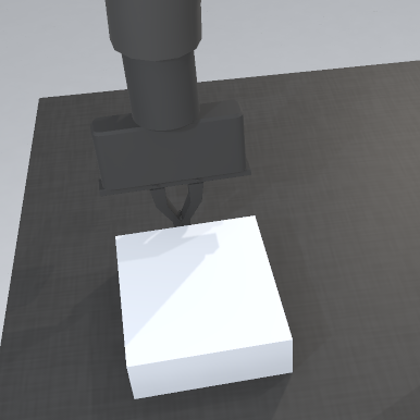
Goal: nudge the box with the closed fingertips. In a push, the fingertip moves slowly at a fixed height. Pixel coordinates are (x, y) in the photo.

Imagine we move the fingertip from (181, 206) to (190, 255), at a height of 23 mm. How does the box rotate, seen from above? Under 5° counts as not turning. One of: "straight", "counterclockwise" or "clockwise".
straight
